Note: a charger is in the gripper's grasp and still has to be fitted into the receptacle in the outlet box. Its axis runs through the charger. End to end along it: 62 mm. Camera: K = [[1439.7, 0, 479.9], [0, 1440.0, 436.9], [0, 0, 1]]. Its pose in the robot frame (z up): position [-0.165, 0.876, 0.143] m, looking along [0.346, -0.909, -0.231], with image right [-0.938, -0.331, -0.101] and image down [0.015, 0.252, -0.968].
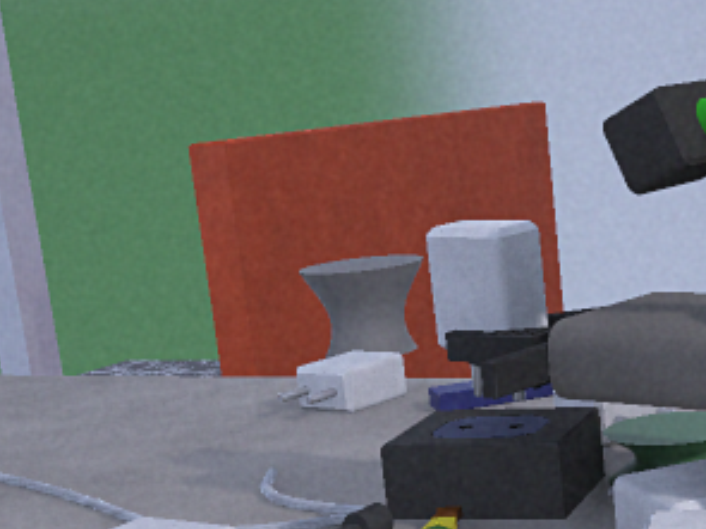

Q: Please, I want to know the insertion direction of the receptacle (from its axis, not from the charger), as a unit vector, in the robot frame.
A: [0.00, 0.00, -1.00]
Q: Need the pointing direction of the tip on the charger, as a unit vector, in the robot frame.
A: [0.00, -0.03, -1.00]
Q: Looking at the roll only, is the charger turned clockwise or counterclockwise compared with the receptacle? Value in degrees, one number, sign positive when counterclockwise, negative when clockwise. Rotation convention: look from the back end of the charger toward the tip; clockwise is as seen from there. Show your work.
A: Across its tip, its midline runs from (476, 395) to (523, 401)
Matched to the receptacle, that would run from (468, 398) to (530, 397)
So it's rolled about 25° clockwise
So: -25
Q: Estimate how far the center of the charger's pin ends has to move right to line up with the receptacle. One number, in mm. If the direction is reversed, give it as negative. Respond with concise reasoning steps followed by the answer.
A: Tip at (499, 398), receptacle at (490, 426)
Gap along the axis ≈ 10.8 mm
Pushed straight in, it lands at (502, 427)
Its miss has a component of 11.5 px right
Scale that way ≈ 2.8 px/mm
Offset = 11.5 / 2.8 = 4.1 mm
So: -4.1
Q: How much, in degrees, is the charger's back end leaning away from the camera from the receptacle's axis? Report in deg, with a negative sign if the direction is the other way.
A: -2
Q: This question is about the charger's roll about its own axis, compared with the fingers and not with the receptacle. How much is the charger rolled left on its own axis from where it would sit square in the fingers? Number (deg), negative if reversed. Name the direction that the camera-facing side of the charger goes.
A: +2
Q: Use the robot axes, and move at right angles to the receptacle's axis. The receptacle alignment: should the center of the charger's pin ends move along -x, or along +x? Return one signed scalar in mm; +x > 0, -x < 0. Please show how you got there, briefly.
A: Move right ≈ -4.1 mm, along [-0.94, -0.34, 0.00]
Move farther from the camera ≈ 3.5 mm, along [0.34, -0.94, 0.00]
x: -4.1 × -0.94 + 3.5 × 0.34 = 5.0 mm
So: +5.0
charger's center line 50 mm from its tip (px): (484, 258)
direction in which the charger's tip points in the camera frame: [0.11, 0.96, 0.26]
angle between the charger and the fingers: 89°
